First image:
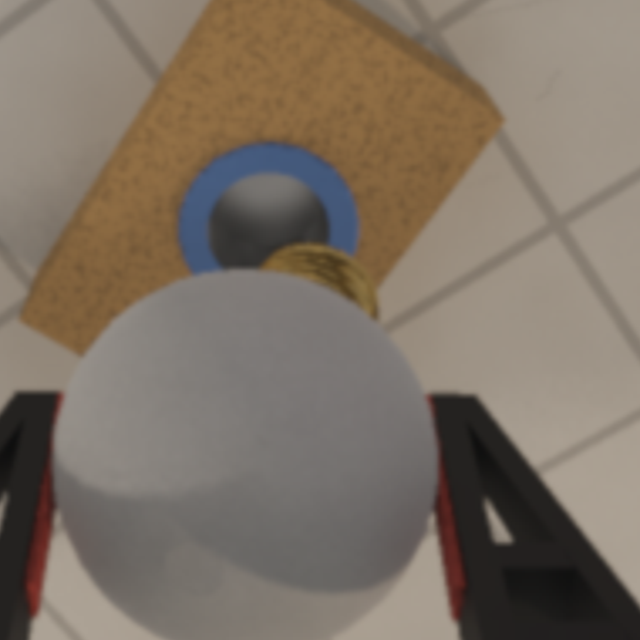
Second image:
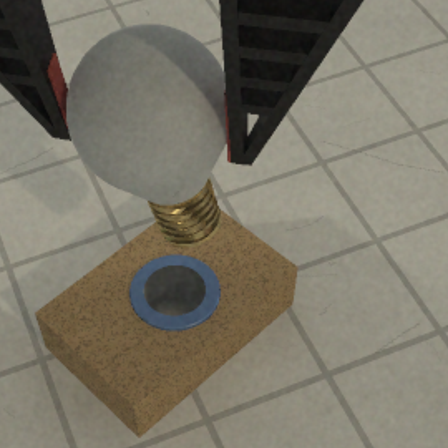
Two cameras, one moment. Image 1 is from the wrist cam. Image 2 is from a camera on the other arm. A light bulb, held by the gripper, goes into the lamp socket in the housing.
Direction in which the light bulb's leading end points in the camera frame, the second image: [0.27, 0.58, 0.77]
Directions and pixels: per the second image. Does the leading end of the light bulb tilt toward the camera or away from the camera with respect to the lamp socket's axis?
Toward
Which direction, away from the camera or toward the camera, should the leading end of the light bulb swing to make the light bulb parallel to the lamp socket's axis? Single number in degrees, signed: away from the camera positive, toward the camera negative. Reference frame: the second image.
4
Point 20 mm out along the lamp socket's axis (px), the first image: (271, 286)
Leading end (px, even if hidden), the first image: (315, 302)
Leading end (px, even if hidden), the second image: (191, 225)
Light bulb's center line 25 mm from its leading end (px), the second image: (166, 155)
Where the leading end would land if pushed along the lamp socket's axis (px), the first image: (305, 222)
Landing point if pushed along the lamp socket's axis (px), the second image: (193, 288)
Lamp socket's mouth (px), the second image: (174, 289)
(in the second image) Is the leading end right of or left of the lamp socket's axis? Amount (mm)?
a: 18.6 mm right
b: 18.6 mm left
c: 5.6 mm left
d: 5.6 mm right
d
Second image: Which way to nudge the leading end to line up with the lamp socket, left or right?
Left
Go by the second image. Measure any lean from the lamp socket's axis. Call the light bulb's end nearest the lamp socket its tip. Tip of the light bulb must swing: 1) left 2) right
1
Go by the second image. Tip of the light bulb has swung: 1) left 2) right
2
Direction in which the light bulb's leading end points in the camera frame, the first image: [0.26, -0.38, 0.89]
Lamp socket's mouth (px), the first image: (268, 231)
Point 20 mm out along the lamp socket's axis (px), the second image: (171, 247)
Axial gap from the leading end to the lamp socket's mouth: 28.8 mm
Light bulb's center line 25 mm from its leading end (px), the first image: (273, 394)
